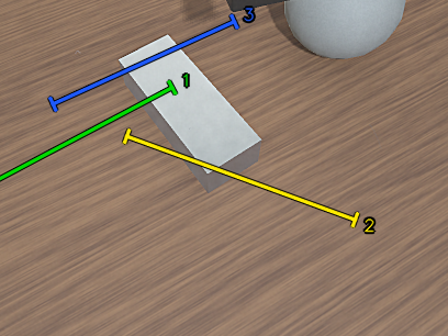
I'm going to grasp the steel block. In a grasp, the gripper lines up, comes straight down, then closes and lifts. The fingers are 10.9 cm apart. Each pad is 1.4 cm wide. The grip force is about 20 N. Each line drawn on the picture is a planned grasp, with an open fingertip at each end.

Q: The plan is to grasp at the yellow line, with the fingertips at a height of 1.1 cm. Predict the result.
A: It slips out as the fingers close.
